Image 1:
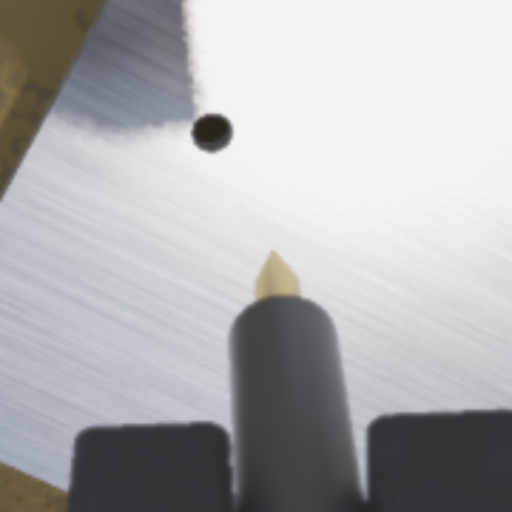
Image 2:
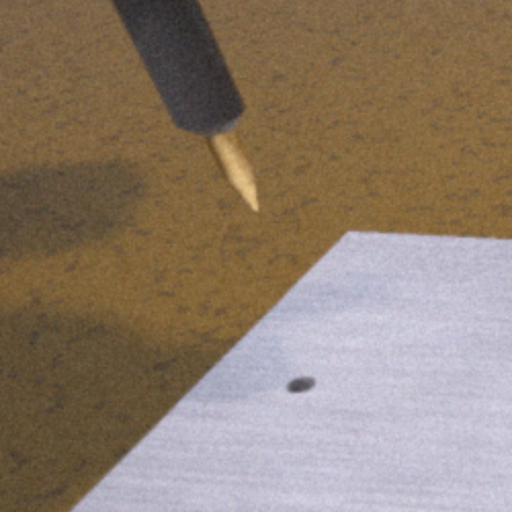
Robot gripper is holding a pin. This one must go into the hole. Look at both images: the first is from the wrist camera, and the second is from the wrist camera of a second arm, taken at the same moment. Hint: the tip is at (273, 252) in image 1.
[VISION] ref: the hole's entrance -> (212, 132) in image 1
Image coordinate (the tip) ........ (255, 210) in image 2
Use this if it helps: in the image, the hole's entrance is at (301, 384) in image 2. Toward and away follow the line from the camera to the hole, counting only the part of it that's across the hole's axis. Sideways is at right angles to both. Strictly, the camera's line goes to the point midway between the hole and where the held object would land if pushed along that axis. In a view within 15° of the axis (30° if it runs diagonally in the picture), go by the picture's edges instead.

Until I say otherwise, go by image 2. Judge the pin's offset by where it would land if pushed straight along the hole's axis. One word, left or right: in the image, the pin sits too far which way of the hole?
right

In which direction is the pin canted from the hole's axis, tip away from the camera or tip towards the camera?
Away

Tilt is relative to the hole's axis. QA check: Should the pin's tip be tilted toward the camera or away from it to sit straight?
The tip should be tilted 6° toward the camera.

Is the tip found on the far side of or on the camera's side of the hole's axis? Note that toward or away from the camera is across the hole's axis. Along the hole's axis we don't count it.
Camera's side

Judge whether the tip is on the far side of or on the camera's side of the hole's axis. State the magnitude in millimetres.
Camera's side, 1.8 mm
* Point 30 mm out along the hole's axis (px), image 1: (246, 232)
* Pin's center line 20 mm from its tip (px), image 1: (285, 373)
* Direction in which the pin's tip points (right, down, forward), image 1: [0.07, -0.51, 0.86]
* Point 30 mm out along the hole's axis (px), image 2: (241, 216)
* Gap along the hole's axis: 31.3 mm
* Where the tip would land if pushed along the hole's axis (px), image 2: (316, 386)
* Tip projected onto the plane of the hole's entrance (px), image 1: (233, 145)
